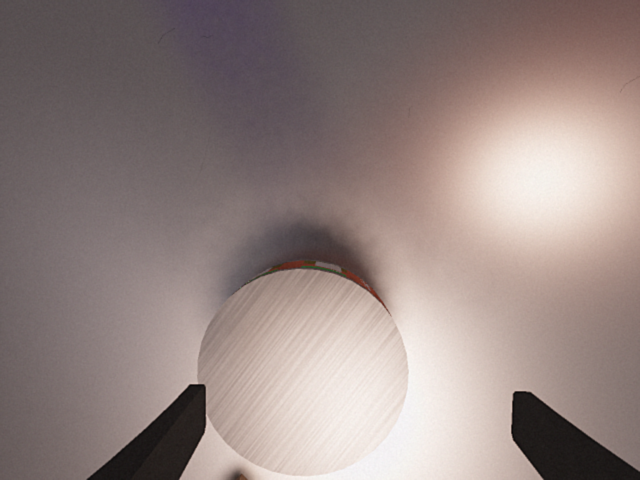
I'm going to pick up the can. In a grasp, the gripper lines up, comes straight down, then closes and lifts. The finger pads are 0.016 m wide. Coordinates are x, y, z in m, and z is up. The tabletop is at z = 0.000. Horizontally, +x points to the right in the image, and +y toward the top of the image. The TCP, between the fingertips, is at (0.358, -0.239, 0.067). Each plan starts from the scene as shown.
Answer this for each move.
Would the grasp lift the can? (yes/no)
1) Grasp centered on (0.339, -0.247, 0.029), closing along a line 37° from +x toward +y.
yes
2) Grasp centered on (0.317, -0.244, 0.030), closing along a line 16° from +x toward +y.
no
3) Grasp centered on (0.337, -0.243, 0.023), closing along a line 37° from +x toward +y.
yes
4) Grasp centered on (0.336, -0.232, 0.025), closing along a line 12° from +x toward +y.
yes
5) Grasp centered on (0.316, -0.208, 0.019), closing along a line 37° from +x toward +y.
no
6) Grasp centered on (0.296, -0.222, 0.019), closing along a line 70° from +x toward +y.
no
